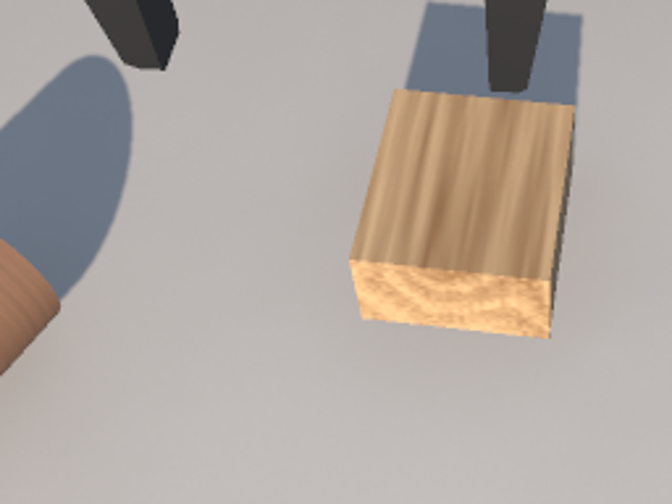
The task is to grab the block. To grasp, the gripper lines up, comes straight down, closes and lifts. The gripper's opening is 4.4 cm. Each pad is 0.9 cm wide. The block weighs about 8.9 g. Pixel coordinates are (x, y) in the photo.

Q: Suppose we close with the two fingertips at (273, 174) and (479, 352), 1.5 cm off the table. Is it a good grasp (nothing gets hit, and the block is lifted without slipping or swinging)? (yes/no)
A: no
